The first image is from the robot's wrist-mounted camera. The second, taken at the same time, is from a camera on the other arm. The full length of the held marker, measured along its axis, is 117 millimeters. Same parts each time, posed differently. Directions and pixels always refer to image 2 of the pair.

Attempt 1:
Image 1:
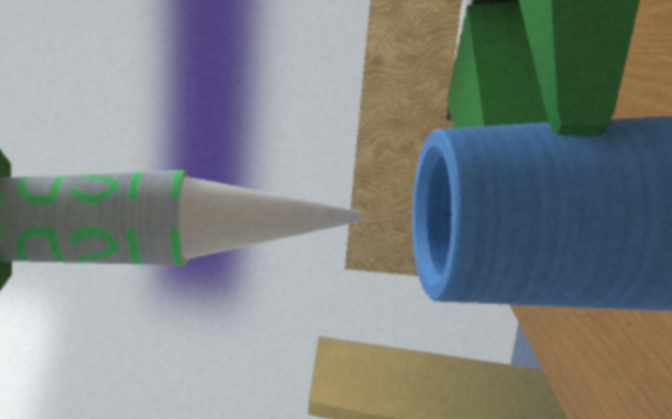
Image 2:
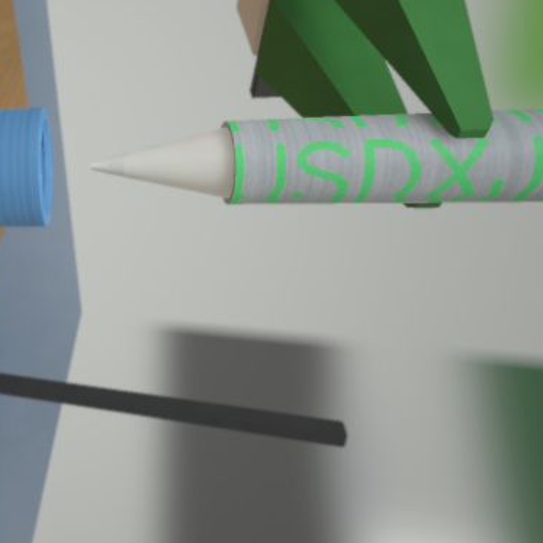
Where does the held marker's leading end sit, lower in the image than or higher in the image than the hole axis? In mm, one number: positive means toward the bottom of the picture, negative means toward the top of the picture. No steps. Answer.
0

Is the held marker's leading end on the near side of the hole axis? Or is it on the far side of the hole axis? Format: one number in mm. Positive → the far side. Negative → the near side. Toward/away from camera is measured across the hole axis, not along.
0

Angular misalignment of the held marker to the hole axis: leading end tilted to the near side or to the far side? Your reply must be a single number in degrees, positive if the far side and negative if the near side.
0

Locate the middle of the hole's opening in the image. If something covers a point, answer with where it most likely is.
(47, 167)

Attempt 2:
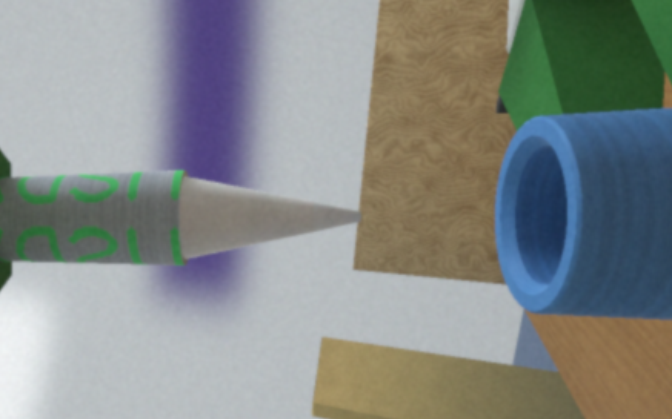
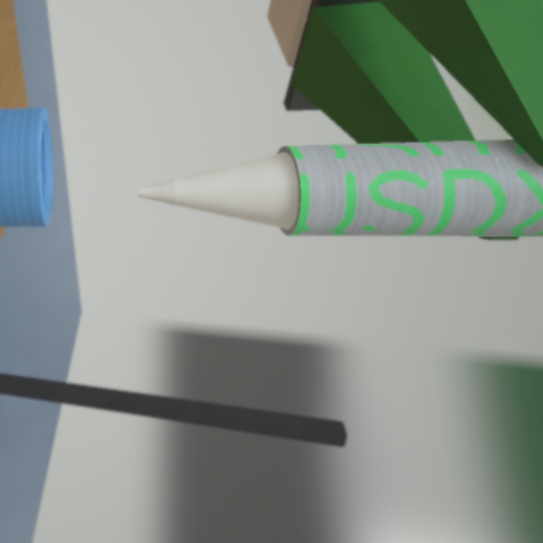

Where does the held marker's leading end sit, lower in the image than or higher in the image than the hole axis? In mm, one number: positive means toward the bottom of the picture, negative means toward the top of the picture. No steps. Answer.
6

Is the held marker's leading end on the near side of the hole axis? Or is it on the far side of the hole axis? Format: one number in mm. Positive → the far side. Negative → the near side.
-6

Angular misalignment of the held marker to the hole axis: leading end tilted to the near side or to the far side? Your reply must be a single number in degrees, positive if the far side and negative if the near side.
0

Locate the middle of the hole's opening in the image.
(47, 167)
